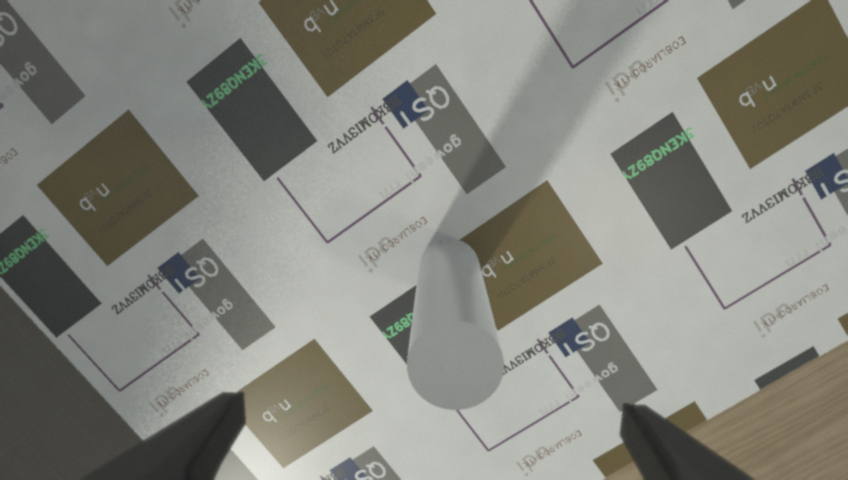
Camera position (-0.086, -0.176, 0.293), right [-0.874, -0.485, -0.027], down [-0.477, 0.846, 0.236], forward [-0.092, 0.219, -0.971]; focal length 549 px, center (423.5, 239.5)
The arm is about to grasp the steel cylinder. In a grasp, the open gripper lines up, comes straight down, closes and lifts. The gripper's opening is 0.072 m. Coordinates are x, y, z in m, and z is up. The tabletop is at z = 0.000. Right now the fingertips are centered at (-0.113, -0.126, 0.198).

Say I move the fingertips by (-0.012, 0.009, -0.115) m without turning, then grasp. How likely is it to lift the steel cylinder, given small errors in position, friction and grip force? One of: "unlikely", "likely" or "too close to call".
too close to call

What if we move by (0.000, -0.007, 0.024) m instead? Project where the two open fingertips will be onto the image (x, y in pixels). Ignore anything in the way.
(211, 454) and (700, 470)

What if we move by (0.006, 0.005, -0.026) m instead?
(250, 354) and (551, 363)

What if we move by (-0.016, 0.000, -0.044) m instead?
(352, 348) and (617, 355)

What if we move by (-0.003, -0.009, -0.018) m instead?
(302, 340) and (628, 349)

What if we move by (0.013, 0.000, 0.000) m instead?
(186, 377) and (564, 389)

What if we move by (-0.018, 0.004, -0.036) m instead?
(349, 376) and (626, 384)

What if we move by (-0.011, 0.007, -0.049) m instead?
(327, 351) and (581, 358)

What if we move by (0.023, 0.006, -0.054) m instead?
(226, 288) and (477, 294)
